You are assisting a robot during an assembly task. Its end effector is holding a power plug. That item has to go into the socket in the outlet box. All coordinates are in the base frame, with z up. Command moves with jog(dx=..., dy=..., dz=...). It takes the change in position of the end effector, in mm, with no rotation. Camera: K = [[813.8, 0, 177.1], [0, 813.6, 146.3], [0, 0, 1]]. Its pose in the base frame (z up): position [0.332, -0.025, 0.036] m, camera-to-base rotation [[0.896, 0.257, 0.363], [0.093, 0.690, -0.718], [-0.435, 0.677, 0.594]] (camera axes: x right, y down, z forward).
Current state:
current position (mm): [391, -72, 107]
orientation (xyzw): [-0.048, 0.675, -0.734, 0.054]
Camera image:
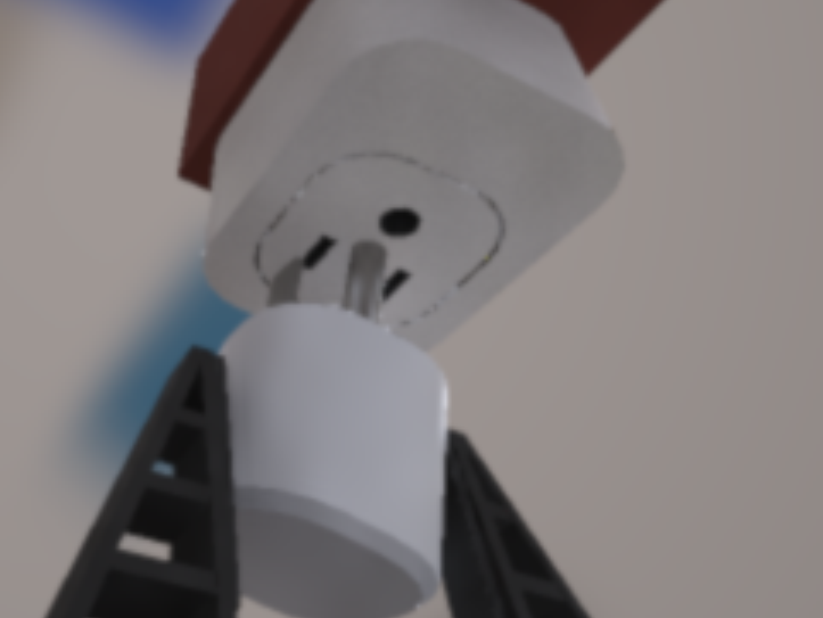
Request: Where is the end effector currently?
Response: [391, -72, 107]

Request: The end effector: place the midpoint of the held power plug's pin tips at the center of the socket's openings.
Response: jog(dx=3, dy=-2, dz=-3)
